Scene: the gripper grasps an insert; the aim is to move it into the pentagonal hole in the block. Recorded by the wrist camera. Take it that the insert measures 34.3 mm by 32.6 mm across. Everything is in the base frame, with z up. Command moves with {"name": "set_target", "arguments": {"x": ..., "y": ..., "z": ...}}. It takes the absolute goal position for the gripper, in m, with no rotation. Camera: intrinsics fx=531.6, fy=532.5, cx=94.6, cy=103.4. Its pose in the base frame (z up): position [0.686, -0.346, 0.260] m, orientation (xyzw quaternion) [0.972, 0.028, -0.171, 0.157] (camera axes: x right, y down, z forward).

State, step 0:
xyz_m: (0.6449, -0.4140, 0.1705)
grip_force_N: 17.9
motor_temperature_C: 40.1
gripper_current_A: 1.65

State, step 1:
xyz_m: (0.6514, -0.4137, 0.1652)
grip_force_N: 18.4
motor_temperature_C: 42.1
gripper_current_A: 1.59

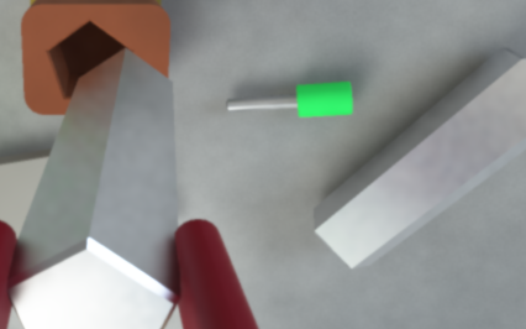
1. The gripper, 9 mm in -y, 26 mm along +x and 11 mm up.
{"name": "set_target", "arguments": {"x": 0.6774, "y": -0.4227, "z": 0.1762}}
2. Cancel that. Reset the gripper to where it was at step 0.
{"name": "set_target", "arguments": {"x": 0.6449, "y": -0.4140, "z": 0.1705}}
